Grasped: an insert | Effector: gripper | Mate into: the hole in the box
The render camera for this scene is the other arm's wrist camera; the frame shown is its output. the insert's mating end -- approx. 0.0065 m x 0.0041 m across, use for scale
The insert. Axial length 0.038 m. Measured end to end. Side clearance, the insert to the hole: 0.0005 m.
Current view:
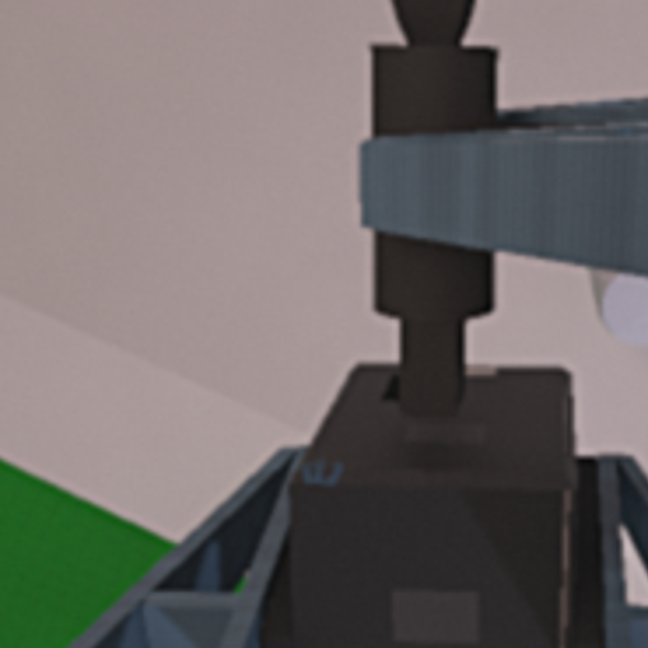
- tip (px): (434, 404)
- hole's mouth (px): (417, 387)
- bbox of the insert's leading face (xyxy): [399, 391, 466, 418]
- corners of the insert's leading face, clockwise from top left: (413, 391), (466, 393), (456, 418), (399, 416)
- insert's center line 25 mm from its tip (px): (434, 60)
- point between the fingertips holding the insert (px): (385, 166)
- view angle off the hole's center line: 72 degrees
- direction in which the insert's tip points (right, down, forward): [-0.02, 0.97, 0.23]
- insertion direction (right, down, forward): [-0.02, 0.97, 0.26]
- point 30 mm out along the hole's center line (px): (415, 10)
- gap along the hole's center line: 1.7 mm
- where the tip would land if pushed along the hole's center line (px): (434, 426)

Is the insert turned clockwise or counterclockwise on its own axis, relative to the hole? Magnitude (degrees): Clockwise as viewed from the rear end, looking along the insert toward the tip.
clockwise, 2 degrees

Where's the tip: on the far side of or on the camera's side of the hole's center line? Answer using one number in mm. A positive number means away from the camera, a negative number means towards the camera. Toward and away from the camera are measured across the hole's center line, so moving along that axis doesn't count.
-9.3

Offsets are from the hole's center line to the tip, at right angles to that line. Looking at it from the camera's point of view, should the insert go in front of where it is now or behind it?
behind
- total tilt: 2 degrees
